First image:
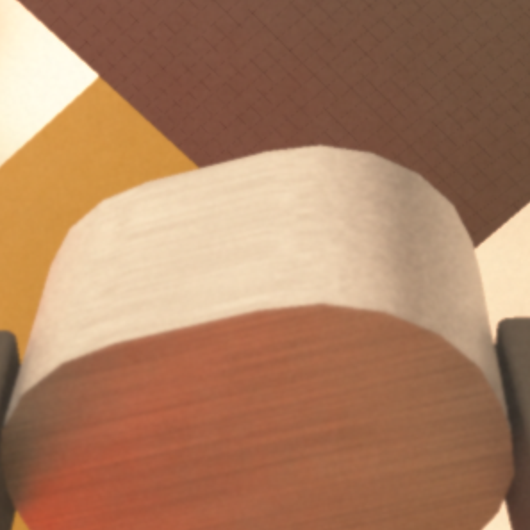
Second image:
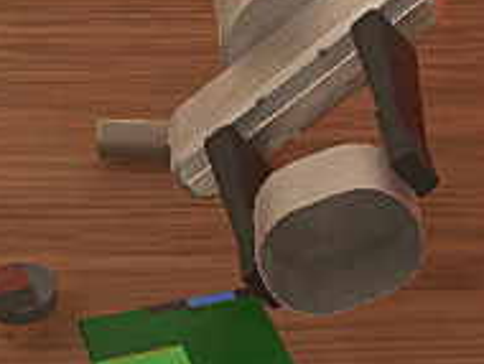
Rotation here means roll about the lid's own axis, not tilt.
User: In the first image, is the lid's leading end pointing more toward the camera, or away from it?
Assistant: Away
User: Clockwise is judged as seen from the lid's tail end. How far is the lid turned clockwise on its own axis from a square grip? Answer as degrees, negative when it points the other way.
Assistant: -17
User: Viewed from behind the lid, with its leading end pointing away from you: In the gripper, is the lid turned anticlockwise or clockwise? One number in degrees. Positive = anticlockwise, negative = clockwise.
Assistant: 17
